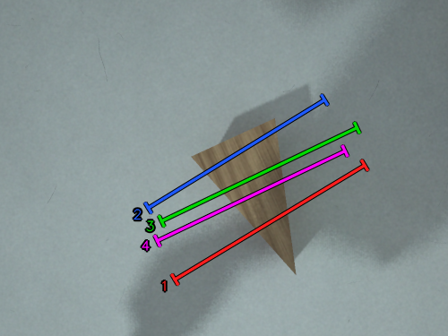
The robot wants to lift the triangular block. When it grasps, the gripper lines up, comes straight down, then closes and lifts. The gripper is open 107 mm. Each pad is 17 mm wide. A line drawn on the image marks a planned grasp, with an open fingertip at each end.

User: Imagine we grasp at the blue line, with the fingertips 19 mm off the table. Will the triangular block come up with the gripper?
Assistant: Yes
